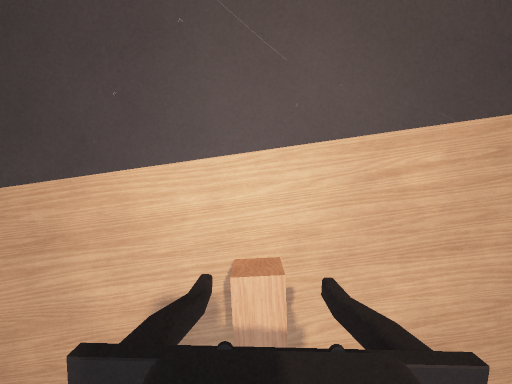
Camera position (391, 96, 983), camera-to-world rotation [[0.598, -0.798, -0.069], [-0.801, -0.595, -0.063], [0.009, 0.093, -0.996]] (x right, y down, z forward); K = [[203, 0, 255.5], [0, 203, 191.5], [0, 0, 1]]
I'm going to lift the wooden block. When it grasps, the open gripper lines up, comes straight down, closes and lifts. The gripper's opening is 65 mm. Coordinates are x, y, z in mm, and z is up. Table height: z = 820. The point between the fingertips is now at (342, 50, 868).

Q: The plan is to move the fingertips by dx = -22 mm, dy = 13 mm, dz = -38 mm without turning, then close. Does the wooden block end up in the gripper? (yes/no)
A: no

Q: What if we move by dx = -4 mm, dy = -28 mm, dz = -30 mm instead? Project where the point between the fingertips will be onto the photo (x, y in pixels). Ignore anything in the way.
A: (290, 288)
